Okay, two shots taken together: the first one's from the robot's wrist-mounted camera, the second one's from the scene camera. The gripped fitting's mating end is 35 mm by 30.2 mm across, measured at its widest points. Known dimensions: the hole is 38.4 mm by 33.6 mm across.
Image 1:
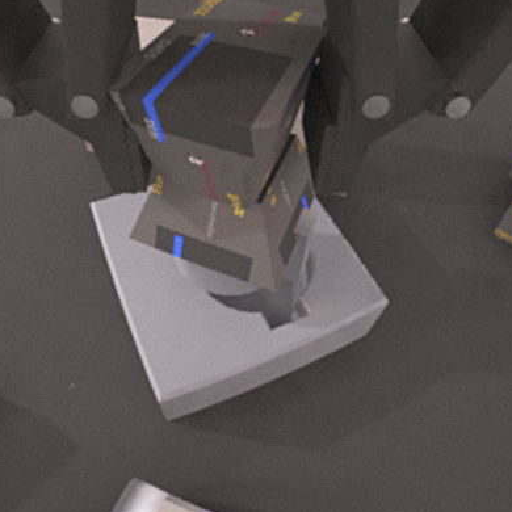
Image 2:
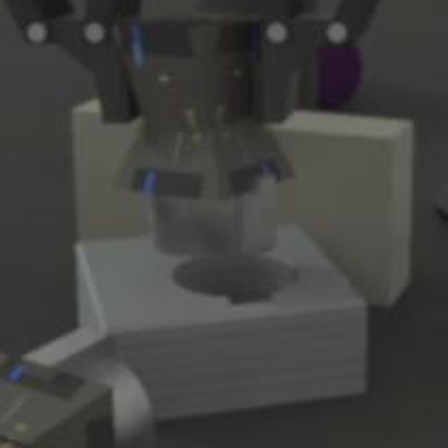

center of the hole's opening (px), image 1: (255, 258)
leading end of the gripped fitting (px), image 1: (230, 249)
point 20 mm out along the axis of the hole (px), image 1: (260, 217)
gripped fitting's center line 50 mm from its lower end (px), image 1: (231, 93)
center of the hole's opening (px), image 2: (236, 273)
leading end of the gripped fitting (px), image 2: (207, 243)
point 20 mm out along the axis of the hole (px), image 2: (235, 203)
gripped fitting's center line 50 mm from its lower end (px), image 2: (201, 59)
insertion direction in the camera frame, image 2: [-0.01, 0.97, 0.26]
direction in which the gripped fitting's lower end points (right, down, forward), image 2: [0.01, 0.98, 0.18]
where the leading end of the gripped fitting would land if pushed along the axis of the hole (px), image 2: (207, 275)
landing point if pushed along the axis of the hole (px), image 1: (229, 266)

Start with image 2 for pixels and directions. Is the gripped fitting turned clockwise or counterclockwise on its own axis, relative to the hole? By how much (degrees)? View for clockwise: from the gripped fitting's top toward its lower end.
counterclockwise, 43°

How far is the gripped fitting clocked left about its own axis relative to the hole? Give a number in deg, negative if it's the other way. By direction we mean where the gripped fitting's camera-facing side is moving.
-43

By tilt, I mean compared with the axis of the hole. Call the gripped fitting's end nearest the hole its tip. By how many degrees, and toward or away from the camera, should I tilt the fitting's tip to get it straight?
5 degrees, away from the camera.

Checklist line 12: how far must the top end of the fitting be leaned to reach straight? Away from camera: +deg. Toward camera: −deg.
-5°

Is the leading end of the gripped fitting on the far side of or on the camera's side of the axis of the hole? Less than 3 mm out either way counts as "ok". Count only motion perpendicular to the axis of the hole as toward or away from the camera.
ok

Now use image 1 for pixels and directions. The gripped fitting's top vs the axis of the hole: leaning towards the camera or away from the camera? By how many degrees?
away, 4°

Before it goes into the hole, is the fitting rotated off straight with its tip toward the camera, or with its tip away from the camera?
It's rotated with its tip toward the camera.
